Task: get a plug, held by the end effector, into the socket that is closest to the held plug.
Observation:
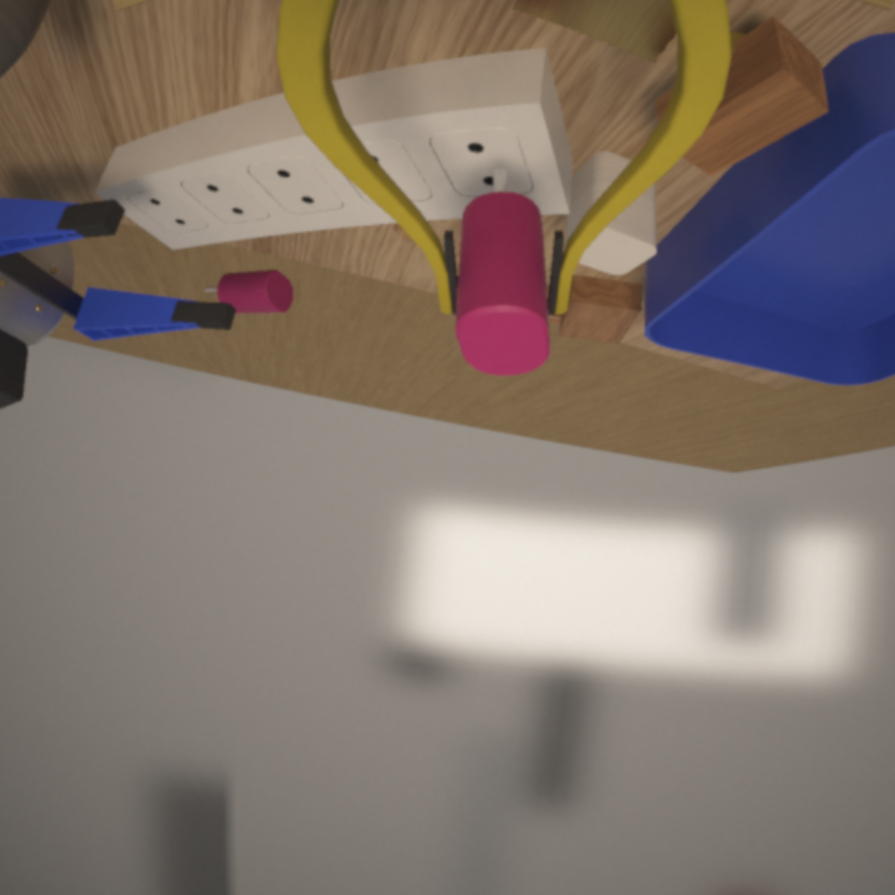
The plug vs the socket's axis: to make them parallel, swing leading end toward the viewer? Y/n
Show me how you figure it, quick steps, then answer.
If it were straight, the plug would be seen about 55° from end-on
It's seen about 41° from end-on
Its rear end leans 55 - 41 = 14° toward the viewer, so its leading end points away from the viewer
Answer: yes
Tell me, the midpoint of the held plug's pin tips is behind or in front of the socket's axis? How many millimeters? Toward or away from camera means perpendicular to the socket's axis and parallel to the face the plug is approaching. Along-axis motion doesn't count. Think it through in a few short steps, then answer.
Leading end at (503, 194), socket at (483, 165)
Gap along the axis ≈ 13.9 mm
Pushed straight in, it lands at (508, 162)
Its miss has a component of 6.1 px toward the viewer
Scale that way ≈ 1.75 px/mm
Offset = 6.1 / 1.75 = 3.5 mm
Answer: in front, 3.5 mm
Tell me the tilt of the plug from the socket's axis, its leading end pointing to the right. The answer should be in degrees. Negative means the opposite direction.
-5
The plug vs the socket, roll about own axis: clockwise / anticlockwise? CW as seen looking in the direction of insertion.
clockwise
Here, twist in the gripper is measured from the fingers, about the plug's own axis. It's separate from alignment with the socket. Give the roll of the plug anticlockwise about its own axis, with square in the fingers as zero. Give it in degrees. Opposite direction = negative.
7
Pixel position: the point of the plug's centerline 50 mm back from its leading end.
(503, 314)
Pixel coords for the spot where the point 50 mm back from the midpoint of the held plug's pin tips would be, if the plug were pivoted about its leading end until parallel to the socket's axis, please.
(485, 333)
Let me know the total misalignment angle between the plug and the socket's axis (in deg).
15°
